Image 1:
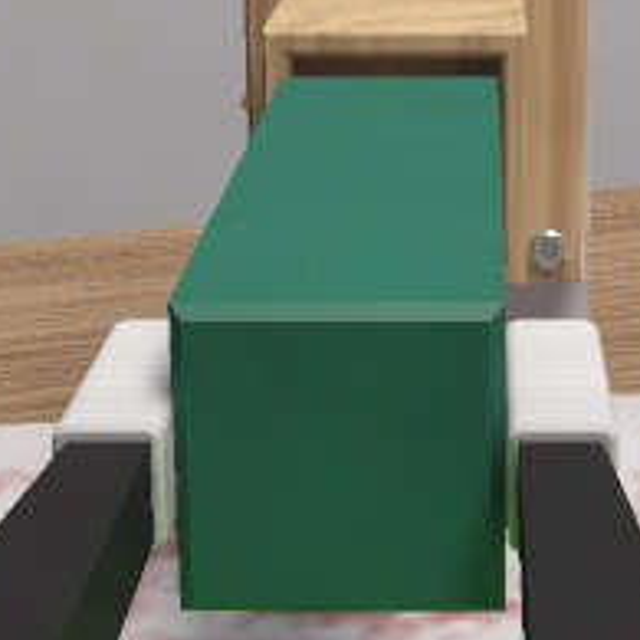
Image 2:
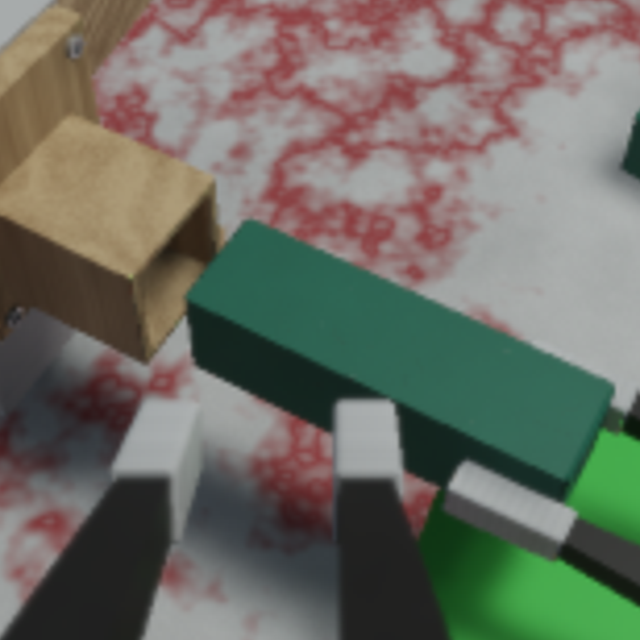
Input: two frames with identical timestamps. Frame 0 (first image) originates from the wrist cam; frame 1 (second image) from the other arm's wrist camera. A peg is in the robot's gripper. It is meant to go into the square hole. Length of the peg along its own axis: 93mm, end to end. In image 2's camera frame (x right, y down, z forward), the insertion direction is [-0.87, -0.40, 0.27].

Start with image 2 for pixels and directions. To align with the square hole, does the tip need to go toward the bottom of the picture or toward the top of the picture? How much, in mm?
0 mm

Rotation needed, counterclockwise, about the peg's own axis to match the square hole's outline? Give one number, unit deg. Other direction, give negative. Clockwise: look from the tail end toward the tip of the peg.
0

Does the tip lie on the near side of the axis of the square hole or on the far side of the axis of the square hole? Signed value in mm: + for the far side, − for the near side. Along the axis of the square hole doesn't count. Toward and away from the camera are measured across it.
0

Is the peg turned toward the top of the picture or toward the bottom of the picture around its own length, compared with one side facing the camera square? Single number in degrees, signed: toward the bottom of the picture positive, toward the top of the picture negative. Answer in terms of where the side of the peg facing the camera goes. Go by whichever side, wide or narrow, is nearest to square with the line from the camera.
-31

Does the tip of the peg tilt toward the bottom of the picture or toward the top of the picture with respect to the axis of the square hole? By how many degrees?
0 degrees

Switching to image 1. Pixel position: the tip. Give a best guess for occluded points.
(391, 179)

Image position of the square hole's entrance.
(395, 161)

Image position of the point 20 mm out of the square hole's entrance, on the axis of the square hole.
(389, 200)

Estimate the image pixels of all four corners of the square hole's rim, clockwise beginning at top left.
(289, 59), (499, 59), (499, 260), (294, 260)

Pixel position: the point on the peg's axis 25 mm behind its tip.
(381, 233)

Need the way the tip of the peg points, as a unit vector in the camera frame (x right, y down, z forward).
[0.00, -0.25, 0.97]

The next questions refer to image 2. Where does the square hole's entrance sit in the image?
(180, 273)

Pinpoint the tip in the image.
(217, 290)

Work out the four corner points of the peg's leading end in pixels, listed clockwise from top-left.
(242, 221), (247, 286), (192, 357), (183, 295)

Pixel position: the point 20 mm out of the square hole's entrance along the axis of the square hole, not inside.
(252, 307)

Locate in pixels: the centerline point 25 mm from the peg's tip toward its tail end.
(309, 334)

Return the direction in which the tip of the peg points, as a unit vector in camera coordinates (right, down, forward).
[-0.87, -0.41, 0.28]

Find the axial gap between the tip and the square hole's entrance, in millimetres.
10

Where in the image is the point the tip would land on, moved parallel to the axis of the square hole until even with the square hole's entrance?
(180, 273)

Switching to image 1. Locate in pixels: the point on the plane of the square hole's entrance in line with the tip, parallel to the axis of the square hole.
(394, 159)

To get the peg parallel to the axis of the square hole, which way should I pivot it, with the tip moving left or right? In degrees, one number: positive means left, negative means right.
0
